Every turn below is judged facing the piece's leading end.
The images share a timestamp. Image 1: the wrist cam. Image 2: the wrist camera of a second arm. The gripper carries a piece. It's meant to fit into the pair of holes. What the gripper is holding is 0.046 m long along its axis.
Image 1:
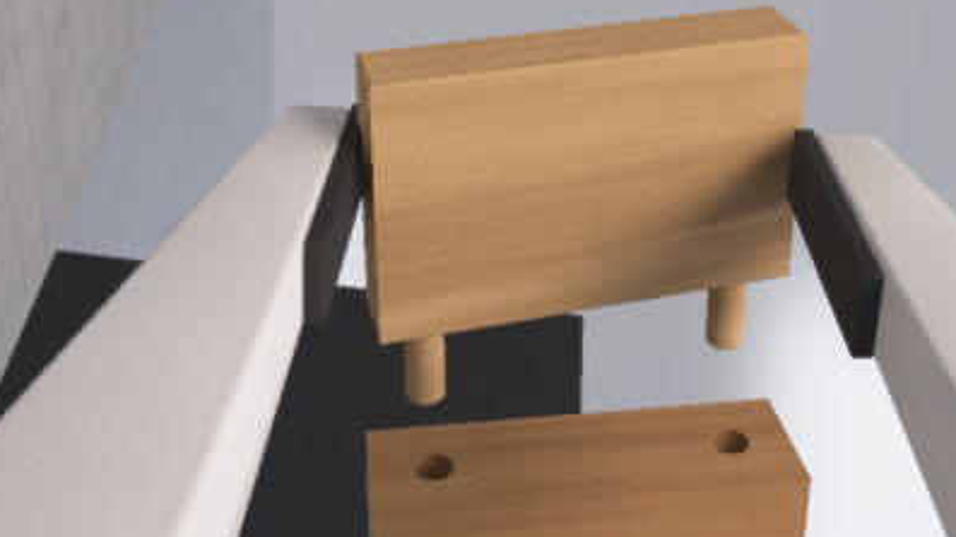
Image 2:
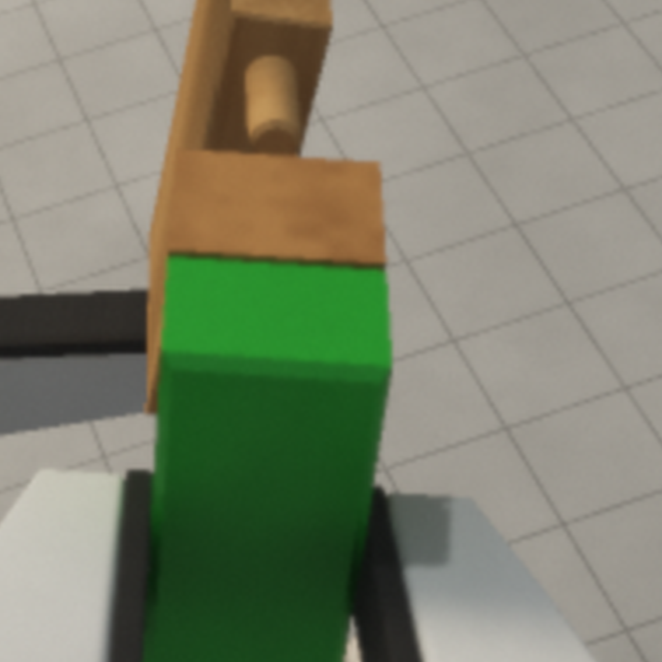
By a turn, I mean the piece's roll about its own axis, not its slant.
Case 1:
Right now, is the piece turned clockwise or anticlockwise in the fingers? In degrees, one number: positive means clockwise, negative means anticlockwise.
17
